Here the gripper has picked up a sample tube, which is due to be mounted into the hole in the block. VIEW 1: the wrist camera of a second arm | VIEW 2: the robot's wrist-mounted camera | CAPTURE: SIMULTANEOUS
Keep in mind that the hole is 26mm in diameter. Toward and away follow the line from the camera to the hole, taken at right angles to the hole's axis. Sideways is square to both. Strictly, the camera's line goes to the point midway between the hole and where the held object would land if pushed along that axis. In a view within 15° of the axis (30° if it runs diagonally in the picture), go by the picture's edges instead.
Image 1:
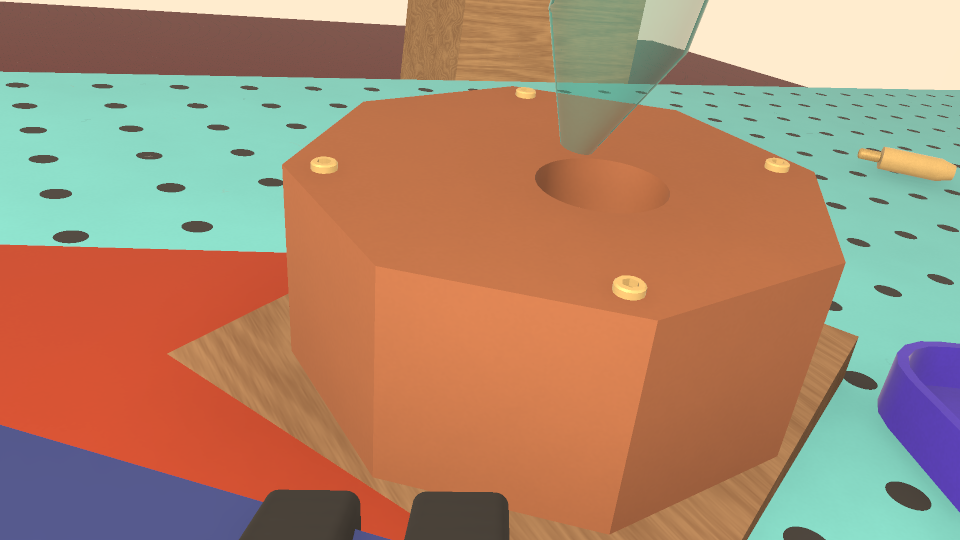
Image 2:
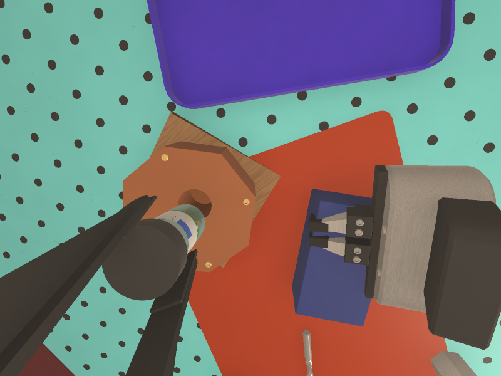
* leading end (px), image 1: (576, 147)
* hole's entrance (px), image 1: (602, 183)
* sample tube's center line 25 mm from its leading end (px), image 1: (622, 15)
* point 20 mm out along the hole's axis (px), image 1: (619, 81)
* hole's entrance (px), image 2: (194, 205)
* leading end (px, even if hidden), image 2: (194, 215)
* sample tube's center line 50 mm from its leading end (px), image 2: (172, 234)
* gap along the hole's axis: 7 mm
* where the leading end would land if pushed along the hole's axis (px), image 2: (196, 212)
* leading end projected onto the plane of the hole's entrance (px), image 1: (571, 181)

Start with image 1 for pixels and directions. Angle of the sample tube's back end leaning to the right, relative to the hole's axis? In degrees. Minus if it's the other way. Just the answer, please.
11

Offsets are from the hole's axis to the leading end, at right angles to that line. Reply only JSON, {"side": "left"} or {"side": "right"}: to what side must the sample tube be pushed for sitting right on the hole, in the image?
{"side": "right"}

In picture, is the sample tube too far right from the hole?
No

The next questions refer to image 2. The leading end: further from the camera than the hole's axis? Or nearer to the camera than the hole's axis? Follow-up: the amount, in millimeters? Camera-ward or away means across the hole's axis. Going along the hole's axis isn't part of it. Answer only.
further, 5 mm
